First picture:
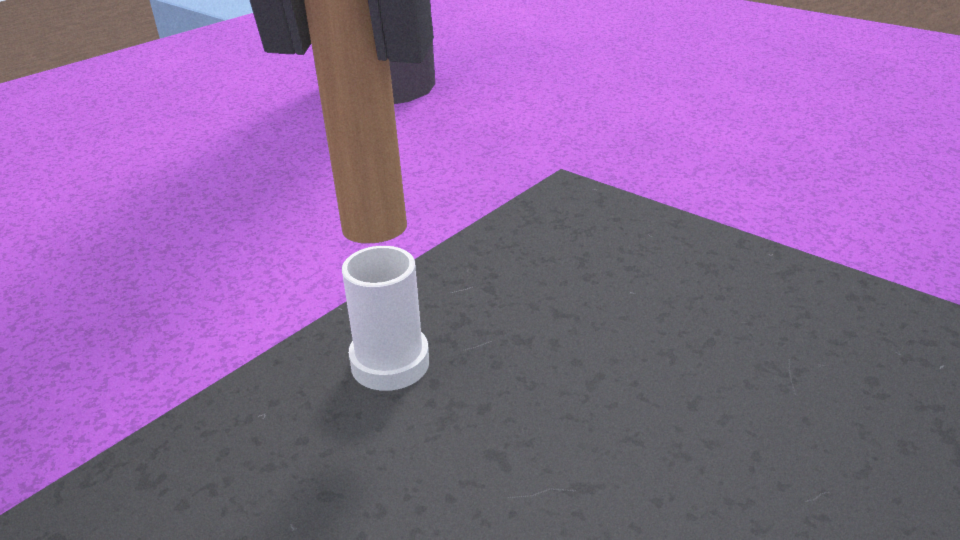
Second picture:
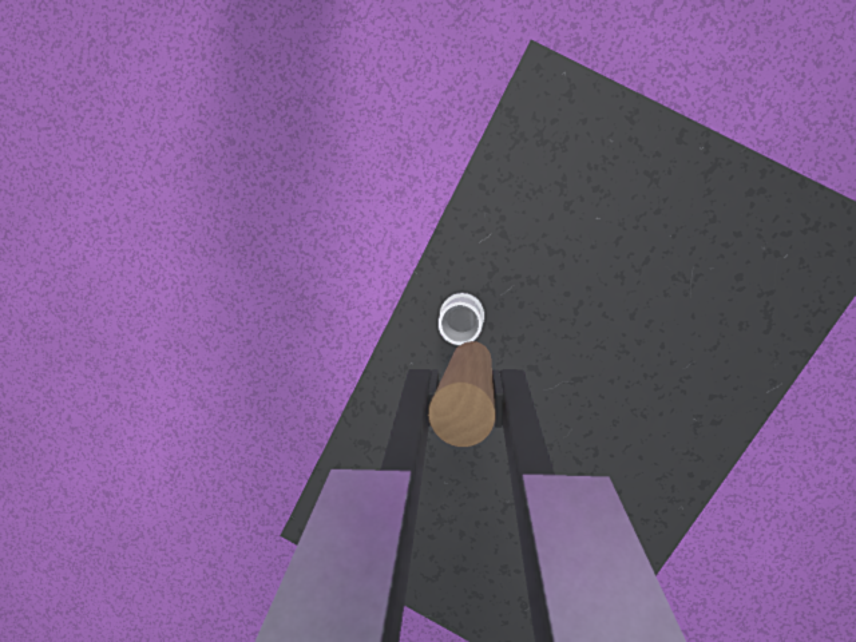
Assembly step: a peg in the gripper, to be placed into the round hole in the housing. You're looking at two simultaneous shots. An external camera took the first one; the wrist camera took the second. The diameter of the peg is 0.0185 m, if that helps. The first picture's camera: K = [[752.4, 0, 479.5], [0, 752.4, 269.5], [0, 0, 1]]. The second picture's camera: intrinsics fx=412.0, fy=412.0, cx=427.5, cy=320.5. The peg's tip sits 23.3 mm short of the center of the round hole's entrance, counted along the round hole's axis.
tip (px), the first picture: [374, 227]
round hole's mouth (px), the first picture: [378, 264]
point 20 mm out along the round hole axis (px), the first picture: [371, 210]
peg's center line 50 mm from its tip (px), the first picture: [350, 51]
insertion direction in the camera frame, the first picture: [0.02, 0.82, 0.57]
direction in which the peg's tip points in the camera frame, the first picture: [0.05, 0.85, 0.53]
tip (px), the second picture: [471, 360]
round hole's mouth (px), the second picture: [460, 323]
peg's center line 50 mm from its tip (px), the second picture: [467, 385]
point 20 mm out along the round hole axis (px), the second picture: [458, 329]
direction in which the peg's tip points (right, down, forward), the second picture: [0.14, -0.09, 0.99]
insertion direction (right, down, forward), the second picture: [0.11, -0.13, 0.99]
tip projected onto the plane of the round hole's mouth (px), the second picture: [471, 350]
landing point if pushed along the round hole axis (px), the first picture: [382, 293]
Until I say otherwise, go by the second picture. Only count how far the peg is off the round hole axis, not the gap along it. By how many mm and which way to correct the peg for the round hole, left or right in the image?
6 mm left
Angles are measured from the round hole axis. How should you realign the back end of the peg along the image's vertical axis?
Tilt it down
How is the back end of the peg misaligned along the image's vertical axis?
Tilted up
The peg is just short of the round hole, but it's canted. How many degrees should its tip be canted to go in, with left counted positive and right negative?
+1.8°
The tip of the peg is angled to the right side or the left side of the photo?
It is angled to the right side.
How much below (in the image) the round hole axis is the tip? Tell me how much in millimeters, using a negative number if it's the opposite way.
14
